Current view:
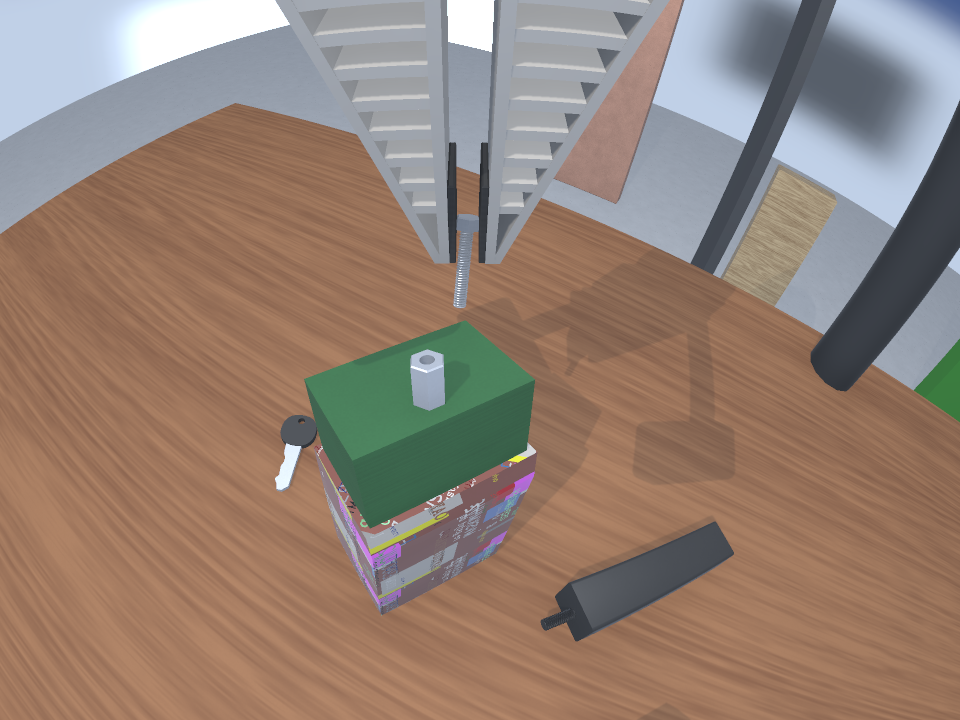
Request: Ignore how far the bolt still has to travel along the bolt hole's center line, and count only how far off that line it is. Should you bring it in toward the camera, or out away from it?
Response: In toward the camera

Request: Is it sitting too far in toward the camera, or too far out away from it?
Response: Too far out away from it

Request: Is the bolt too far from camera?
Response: Yes

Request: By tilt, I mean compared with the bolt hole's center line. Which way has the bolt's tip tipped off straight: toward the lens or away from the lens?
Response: Toward the lens, by 8°.

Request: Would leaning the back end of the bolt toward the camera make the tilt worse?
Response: No

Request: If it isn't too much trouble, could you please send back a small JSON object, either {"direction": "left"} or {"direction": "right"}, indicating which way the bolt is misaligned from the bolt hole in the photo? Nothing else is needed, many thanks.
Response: {"direction": "right"}

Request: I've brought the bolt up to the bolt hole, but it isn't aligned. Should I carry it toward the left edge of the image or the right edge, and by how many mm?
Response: The left edge, 10 mm

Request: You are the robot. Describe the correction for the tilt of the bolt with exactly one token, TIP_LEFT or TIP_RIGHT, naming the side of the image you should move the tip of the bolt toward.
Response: TIP_RIGHT

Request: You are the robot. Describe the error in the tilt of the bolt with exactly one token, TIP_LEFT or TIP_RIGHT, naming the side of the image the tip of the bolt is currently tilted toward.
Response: TIP_LEFT
